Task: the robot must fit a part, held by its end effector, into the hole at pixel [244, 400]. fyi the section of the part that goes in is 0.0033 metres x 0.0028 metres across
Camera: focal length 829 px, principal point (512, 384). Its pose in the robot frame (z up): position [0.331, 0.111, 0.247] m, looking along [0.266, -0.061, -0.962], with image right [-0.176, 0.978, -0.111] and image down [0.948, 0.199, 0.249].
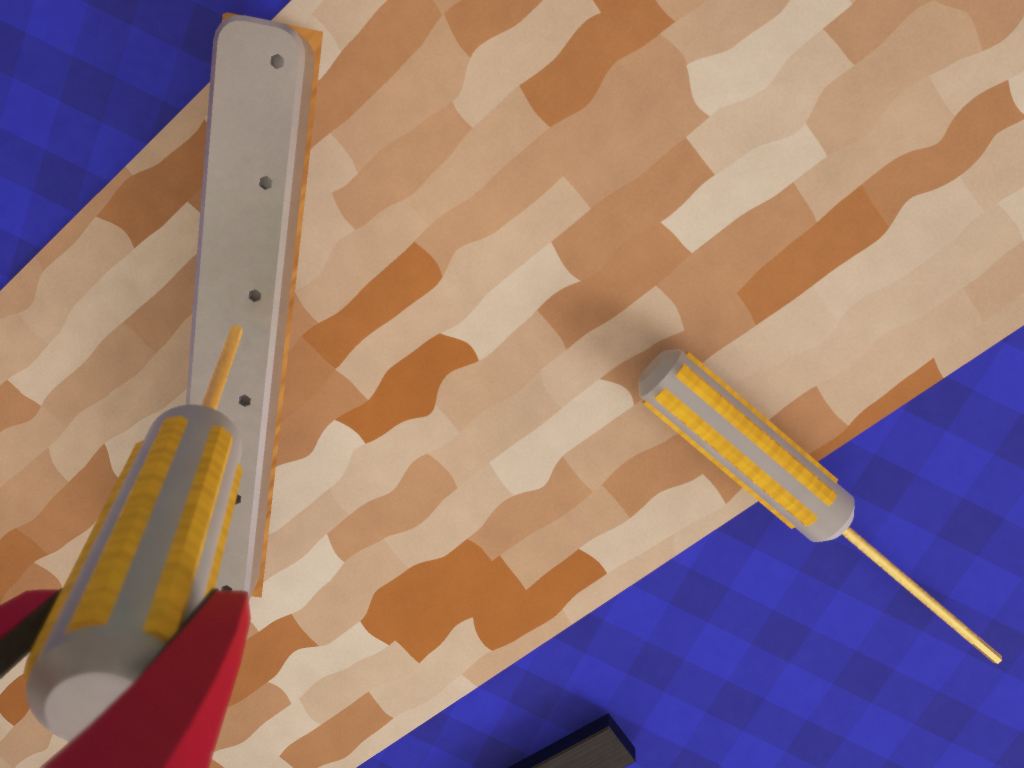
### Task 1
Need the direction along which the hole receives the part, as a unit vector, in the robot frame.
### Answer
[0.00, -0.19, -0.98]

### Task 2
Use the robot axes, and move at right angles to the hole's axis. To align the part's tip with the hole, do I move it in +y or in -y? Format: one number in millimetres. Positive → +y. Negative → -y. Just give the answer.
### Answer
1.1

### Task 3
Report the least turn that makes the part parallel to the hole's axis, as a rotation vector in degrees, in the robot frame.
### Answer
[7, -6, 1]

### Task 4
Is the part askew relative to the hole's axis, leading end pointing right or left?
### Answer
Left

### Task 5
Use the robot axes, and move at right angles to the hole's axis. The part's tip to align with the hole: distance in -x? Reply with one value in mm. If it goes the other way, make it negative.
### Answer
-24.9

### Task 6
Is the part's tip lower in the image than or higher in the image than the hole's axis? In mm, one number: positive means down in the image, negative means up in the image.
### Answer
-24.7

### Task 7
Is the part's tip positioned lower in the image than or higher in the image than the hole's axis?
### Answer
Higher

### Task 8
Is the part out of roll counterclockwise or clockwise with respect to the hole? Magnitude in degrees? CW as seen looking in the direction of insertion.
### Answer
11.5 degrees counterclockwise

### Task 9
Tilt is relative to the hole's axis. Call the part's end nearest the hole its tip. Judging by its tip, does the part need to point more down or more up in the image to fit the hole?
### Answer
down

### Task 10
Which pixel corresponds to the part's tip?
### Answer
(236, 329)

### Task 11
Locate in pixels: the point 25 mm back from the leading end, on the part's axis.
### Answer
(224, 363)

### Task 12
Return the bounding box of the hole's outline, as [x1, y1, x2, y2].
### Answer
[238, 395, 250, 406]

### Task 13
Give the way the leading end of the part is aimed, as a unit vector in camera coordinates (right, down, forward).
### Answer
[-0.18, -0.39, 0.90]

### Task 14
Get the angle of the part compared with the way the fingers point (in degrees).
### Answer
16.3

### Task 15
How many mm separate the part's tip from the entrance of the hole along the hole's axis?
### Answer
13.7 mm

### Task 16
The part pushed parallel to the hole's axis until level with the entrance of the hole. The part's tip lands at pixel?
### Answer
(248, 319)

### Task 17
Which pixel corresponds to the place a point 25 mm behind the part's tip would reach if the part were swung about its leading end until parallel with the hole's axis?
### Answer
(212, 352)
